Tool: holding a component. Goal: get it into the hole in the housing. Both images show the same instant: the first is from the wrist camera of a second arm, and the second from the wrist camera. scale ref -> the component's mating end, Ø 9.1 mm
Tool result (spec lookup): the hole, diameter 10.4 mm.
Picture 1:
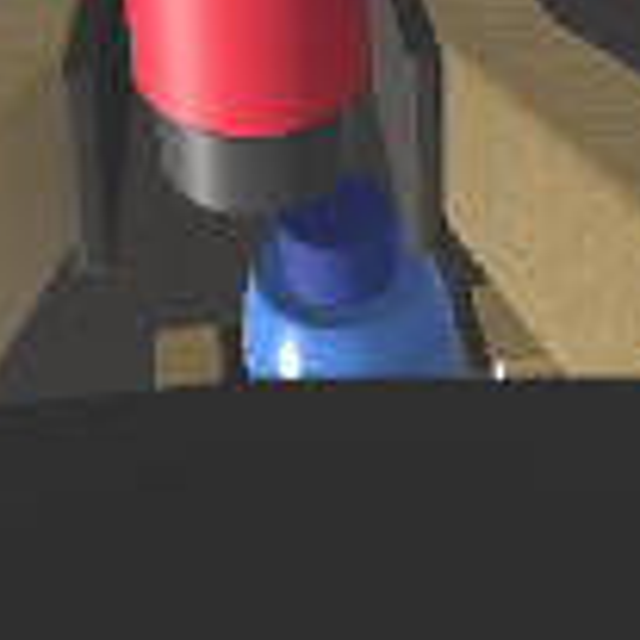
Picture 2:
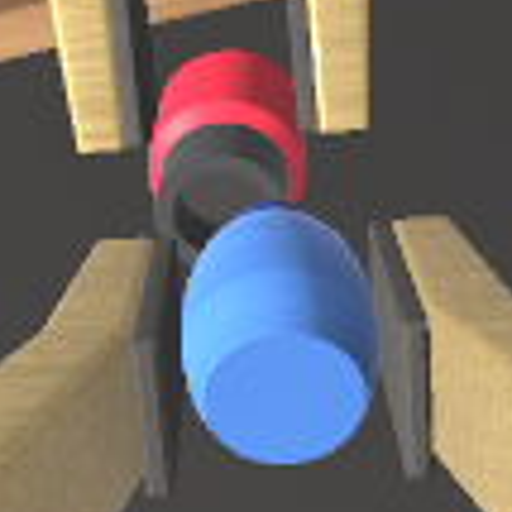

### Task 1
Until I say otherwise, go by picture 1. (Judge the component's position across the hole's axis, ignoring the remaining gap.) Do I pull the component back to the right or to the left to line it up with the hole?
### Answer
left

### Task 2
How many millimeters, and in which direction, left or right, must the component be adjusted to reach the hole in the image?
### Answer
5.8 mm, left

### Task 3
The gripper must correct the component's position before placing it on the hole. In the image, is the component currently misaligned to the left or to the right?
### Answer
To the right

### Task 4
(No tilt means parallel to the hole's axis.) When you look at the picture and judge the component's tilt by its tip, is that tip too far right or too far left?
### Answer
The tip is too far left.
